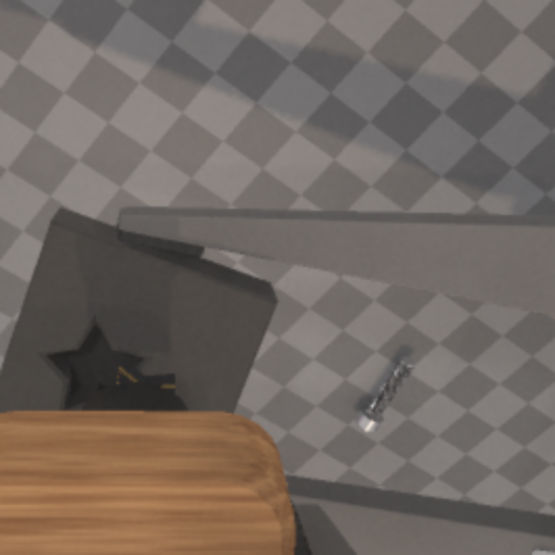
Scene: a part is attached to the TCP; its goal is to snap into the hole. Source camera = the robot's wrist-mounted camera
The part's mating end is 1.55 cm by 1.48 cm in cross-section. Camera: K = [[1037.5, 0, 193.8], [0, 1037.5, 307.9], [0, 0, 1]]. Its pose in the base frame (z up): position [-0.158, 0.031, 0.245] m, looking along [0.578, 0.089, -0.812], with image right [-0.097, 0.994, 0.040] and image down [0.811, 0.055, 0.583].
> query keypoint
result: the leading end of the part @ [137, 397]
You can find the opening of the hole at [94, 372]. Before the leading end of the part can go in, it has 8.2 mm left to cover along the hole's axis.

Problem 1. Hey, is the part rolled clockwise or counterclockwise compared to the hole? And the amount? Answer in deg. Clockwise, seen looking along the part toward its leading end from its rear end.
counterclockwise, 19.7°
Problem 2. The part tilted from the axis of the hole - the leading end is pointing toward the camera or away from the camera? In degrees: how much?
toward, 0.6°
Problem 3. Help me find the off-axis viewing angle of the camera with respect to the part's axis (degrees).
19.9°
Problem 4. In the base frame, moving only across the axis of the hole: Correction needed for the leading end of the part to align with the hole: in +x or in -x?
-x
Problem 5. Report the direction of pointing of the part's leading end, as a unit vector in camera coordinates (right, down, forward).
[-0.01, -0.26, 0.97]
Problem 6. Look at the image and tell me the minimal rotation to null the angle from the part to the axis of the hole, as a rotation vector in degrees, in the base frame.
[0, -1, 0]
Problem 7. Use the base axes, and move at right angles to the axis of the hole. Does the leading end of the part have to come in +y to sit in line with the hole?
no
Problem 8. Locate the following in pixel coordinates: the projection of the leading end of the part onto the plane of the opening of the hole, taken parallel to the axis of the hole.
[139, 382]
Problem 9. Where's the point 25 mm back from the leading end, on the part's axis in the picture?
[130, 453]
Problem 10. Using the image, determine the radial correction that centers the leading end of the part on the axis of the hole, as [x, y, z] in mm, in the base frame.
[-1.1, -8.1, -0.9]
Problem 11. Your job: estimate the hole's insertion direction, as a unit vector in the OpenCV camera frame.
[-0.02, -0.25, 0.97]
